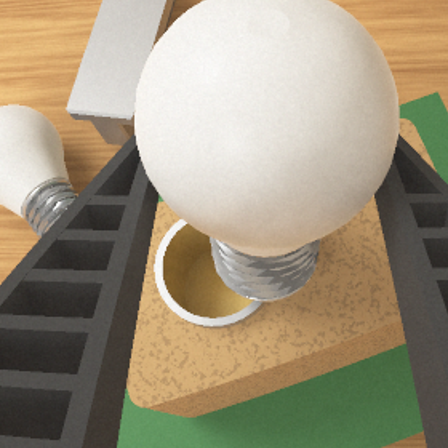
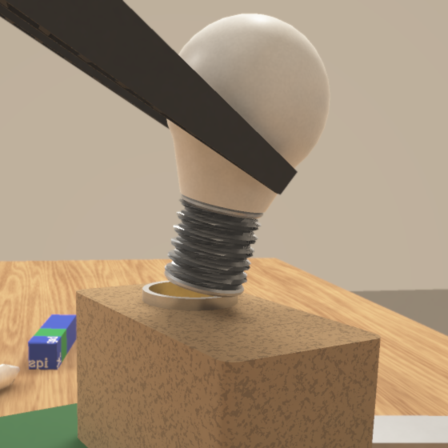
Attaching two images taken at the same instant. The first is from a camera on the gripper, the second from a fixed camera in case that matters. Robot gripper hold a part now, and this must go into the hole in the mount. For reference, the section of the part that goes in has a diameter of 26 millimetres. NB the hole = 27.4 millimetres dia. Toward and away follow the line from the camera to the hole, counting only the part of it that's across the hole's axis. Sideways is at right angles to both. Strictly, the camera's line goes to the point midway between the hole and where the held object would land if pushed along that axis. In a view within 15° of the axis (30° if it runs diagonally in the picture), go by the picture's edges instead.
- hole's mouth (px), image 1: (214, 265)
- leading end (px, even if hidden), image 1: (265, 255)
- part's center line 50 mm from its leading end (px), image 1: (266, 134)
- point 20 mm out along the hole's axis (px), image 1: (198, 241)
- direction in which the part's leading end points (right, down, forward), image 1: [-0.01, 0.58, 0.82]
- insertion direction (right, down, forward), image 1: [0.11, 0.42, 0.90]
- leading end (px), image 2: (203, 283)
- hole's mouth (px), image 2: (190, 288)
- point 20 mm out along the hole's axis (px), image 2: (191, 227)
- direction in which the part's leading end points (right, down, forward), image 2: [-0.21, 0.94, 0.26]
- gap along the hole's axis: 4.2 mm
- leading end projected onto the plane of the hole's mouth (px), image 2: (203, 297)
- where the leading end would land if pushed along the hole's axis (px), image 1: (267, 260)
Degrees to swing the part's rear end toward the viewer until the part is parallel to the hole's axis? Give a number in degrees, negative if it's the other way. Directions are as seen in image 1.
6
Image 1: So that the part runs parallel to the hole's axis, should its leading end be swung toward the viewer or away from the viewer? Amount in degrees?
away, 6°
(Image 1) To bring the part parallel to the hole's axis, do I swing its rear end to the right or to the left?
left
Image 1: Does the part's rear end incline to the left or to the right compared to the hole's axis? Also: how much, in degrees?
right, 11°
